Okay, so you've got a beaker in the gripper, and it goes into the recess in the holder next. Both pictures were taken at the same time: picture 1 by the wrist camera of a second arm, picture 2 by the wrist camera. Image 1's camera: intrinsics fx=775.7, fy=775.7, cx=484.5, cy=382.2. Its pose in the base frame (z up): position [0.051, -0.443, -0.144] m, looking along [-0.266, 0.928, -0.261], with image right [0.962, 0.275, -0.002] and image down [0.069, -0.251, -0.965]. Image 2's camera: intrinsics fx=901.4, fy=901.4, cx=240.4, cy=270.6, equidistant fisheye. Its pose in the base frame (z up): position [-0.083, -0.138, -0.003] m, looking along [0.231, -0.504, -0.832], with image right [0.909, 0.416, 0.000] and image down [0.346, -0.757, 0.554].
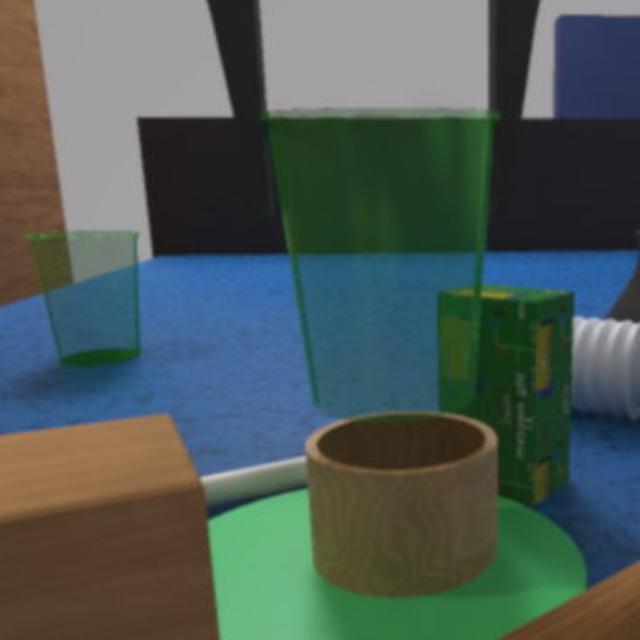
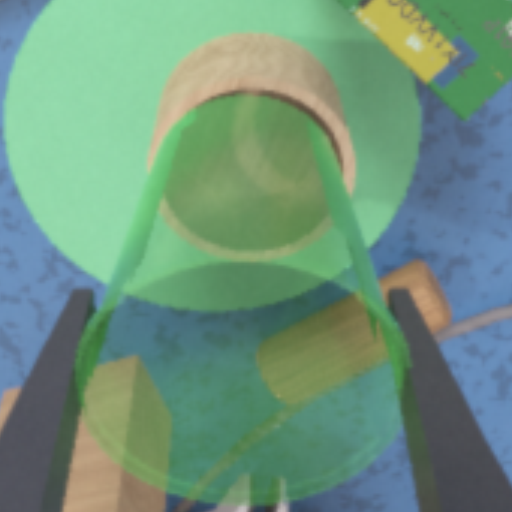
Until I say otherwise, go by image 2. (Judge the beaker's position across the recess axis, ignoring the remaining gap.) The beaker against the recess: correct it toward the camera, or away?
away
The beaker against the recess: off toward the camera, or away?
toward the camera
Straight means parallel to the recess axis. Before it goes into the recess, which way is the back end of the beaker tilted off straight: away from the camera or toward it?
The back end is tilted 2° away from the camera.
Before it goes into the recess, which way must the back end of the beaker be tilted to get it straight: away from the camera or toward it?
The back end must be tilted 2° toward the camera.
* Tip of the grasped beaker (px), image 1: (394, 395)
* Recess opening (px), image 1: (402, 439)
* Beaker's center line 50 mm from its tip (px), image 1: (387, 226)
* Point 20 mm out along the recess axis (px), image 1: (400, 374)
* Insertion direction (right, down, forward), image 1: [0.00, 0.97, 0.26]
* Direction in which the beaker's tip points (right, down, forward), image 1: [0.01, 0.96, 0.30]
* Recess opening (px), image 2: (251, 174)
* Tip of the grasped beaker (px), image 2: (245, 179)
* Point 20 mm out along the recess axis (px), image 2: (252, 210)
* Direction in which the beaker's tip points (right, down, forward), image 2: [0.01, -0.58, 0.81]
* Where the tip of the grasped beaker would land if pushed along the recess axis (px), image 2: (245, 158)
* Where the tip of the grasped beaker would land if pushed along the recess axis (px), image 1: (395, 434)
